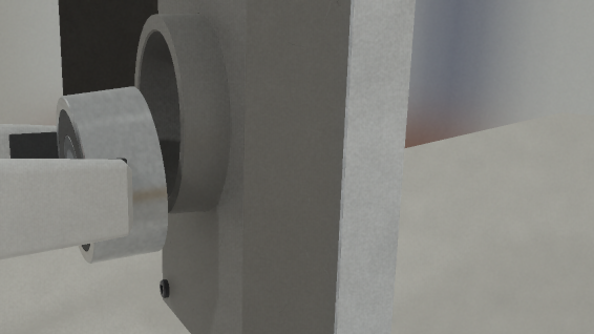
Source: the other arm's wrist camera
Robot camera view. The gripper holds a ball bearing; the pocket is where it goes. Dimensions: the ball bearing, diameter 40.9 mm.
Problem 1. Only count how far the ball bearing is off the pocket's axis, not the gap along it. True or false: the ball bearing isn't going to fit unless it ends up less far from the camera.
False
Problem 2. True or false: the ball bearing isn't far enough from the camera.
True
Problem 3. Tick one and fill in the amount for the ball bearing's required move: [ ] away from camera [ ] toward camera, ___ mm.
Away from camera, 4.2 mm
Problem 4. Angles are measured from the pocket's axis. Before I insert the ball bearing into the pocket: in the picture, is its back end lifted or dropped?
Dropped
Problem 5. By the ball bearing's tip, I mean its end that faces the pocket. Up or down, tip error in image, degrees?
Up 5°
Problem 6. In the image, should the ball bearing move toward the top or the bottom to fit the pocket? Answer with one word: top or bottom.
top
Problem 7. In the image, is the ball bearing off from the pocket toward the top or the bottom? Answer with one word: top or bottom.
bottom
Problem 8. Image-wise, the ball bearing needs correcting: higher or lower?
Higher
